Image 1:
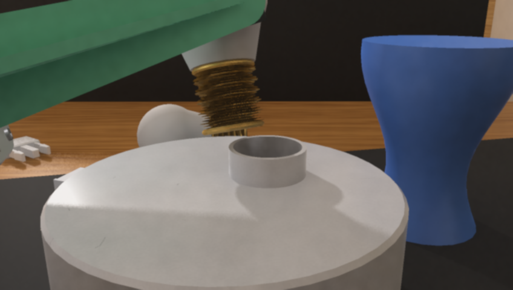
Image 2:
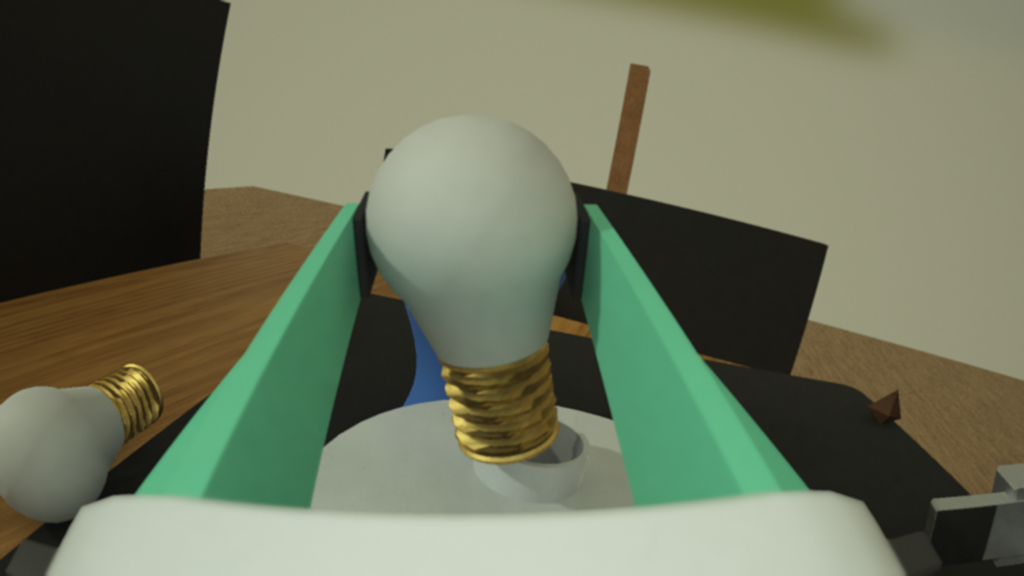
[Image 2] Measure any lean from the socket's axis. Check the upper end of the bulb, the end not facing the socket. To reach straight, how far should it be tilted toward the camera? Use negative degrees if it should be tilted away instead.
-6°

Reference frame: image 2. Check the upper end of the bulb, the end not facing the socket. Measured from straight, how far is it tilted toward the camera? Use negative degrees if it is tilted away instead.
6°

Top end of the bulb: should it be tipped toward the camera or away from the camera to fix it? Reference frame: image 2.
away

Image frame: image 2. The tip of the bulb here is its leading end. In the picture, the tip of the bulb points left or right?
right

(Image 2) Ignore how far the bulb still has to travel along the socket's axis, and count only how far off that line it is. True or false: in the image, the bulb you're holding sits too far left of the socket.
True

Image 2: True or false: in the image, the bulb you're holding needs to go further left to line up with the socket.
False

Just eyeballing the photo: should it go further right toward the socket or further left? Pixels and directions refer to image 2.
It should go further right.

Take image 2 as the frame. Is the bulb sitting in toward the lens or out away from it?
in

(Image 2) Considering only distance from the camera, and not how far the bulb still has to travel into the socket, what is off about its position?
It is too close to the camera

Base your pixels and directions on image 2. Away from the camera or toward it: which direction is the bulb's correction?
Away from the camera.
